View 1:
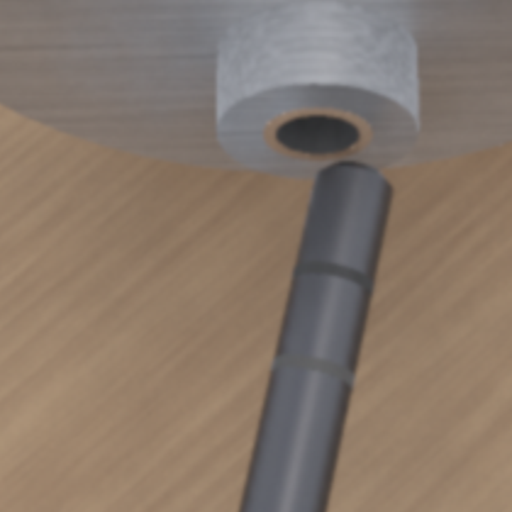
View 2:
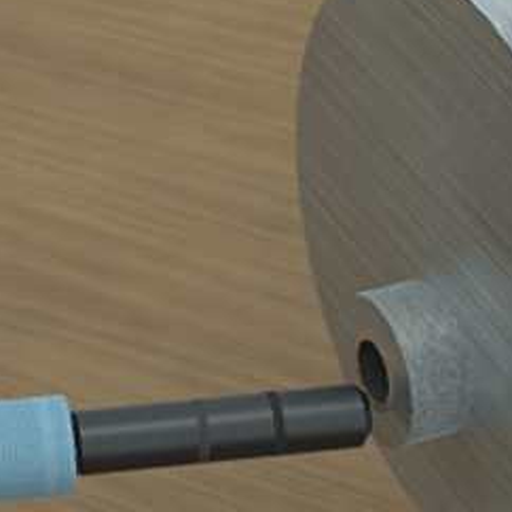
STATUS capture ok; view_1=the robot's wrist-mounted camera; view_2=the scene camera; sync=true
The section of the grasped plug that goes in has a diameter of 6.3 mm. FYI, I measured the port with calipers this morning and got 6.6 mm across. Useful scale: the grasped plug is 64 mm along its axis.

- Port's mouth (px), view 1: (317, 134)
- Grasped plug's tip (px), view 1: (356, 174)
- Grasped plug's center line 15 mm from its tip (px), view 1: (317, 351)
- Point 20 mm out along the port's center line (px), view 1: (318, 381)
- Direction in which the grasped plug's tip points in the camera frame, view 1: [0.20, -0.94, 0.29]
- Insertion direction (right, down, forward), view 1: [-0.01, -0.95, 0.30]
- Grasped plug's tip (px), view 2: (365, 414)
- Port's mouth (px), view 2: (373, 371)
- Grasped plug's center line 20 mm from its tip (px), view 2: (167, 434)
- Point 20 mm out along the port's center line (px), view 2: (189, 418)
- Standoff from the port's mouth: 2 mm
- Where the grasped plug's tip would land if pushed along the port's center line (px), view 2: (385, 409)
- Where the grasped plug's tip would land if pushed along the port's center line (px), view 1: (356, 149)
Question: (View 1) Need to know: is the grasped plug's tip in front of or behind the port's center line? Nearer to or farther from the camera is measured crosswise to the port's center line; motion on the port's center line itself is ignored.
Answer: Behind
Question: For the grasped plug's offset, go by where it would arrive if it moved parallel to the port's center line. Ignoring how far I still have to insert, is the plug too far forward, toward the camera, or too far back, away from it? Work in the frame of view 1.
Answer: It's too far back.
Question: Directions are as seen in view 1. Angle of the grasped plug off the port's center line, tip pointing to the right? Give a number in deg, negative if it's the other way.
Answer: 12
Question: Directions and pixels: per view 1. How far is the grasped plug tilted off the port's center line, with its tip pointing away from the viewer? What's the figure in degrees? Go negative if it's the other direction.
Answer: 0
